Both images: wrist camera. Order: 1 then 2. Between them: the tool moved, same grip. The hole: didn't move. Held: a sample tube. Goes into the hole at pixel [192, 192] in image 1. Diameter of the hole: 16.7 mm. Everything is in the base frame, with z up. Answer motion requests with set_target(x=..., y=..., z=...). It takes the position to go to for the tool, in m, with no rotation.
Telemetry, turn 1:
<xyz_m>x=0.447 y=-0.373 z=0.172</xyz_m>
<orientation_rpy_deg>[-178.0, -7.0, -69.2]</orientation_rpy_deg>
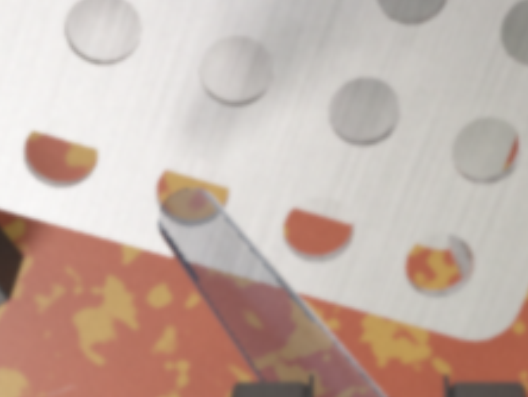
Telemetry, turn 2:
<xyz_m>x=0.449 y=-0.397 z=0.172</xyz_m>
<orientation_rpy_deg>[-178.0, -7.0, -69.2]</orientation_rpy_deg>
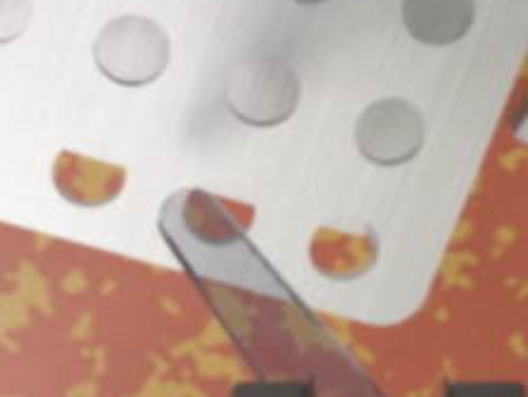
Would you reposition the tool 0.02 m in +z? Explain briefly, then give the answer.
Now at x=0.449 y=-0.397 z=0.172
Move by x=0.000 y=0.000 z=0.020
x: 0.449 + 0.000 = 0.449
y: -0.397 + 0.000 = -0.397
z: 0.172 + 0.020 = 0.192
So: set_target(x=0.449, y=-0.397, z=0.192)
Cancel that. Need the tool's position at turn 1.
x=0.447 y=-0.373 z=0.172
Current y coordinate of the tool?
-0.397
